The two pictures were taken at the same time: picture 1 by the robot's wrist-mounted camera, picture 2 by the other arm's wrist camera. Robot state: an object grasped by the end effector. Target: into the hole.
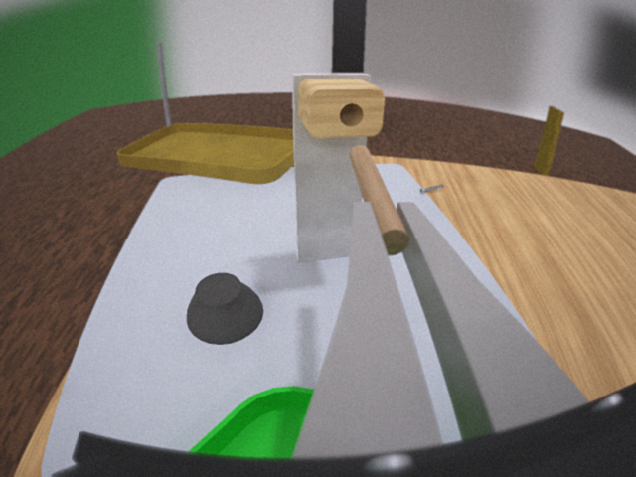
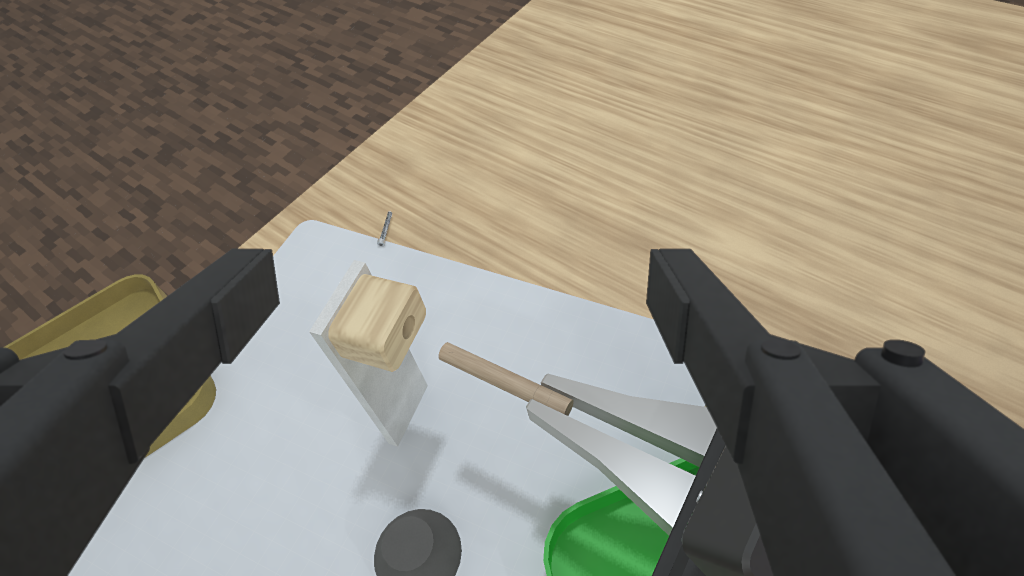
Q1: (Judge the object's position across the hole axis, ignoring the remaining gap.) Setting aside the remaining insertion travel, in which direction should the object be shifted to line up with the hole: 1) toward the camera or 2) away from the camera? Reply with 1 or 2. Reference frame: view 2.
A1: 1

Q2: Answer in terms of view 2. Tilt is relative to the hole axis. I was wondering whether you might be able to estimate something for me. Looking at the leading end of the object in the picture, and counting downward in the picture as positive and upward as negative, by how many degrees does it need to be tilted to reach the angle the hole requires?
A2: +9°

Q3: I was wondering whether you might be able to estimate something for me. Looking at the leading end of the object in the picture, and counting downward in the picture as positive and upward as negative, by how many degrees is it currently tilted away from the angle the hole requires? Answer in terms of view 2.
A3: -9°

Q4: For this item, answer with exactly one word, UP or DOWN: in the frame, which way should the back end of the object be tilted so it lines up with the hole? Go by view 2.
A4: UP

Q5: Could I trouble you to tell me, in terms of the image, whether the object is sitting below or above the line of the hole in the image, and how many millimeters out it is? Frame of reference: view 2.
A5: Below, 7 mm

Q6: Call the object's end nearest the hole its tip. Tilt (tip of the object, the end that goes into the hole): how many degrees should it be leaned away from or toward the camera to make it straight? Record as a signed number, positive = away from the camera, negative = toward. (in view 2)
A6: -4°
